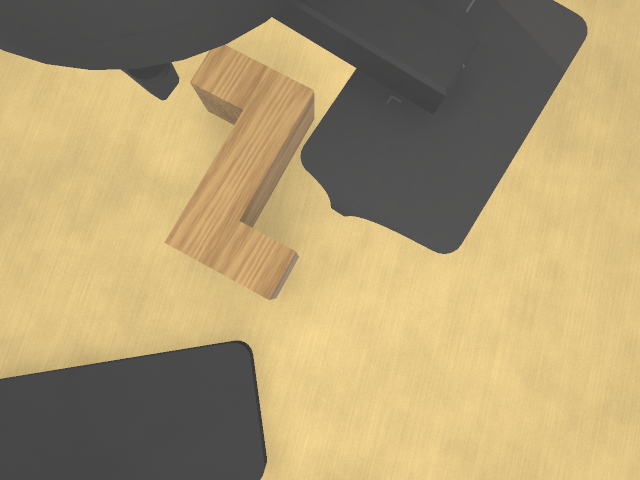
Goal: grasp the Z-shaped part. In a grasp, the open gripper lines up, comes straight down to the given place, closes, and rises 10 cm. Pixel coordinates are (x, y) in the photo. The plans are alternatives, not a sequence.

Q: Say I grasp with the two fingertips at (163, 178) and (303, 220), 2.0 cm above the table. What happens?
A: It's held firmly, and lifts cleanly.

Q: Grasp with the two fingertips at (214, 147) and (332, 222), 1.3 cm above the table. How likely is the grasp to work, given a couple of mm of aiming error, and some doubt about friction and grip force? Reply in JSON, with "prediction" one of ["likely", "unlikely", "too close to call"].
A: {"prediction": "likely"}

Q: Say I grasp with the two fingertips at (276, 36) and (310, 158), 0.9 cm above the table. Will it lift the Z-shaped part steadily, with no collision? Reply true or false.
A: false
